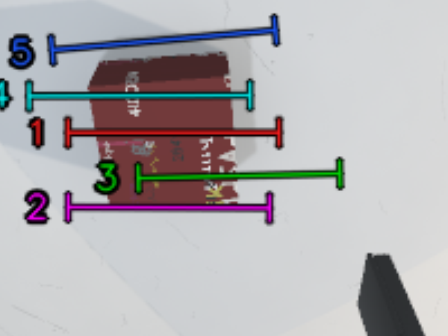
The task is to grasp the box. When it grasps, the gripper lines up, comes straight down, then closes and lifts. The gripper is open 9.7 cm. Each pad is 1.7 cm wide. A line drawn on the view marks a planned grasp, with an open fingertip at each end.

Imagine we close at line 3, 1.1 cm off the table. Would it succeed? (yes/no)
no
